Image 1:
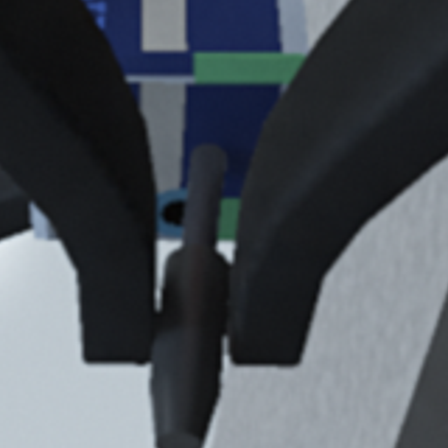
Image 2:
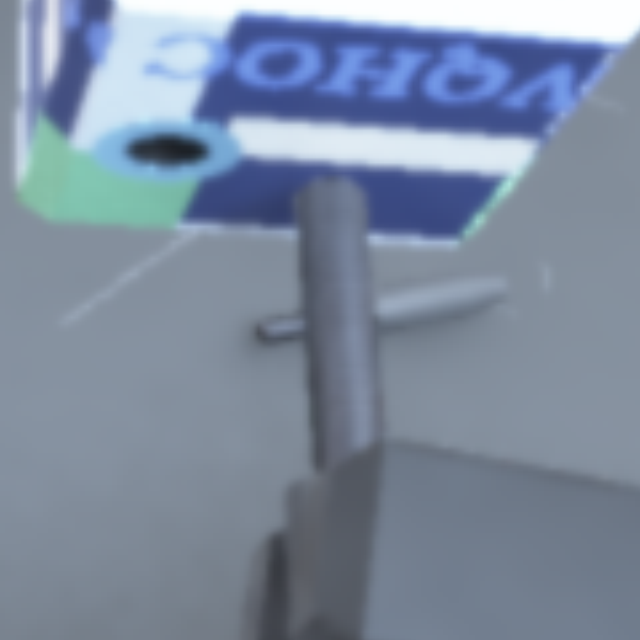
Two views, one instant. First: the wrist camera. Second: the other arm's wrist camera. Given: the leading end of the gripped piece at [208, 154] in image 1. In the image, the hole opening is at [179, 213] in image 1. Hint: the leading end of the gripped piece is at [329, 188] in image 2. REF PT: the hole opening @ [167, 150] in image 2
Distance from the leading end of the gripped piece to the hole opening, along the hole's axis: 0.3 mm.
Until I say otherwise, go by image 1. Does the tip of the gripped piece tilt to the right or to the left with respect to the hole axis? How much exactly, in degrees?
Right, 5 deg

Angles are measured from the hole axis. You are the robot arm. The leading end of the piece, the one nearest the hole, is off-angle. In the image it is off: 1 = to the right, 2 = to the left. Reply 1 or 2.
1

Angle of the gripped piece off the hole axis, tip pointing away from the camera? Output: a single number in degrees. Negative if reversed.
2

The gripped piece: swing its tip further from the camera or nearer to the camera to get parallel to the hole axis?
Nearer

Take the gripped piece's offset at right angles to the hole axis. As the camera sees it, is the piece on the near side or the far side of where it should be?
the near side

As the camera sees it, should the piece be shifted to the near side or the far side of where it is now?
the far side

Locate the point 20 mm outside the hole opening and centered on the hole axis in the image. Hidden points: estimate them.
[181, 342]

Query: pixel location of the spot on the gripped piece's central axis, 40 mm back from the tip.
[180, 434]

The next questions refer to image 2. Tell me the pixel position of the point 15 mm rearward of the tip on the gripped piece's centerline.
[348, 438]

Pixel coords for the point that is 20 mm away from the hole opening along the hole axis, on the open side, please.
[166, 511]

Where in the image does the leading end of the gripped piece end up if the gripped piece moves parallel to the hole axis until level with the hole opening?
[328, 183]

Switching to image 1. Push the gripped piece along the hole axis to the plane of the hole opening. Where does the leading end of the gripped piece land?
[208, 152]

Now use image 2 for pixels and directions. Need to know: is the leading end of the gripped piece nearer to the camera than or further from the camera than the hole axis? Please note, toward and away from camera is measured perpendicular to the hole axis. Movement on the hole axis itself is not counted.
Further

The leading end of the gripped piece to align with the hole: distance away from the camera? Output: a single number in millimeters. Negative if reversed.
-4.9

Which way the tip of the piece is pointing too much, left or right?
It points too much to the left.
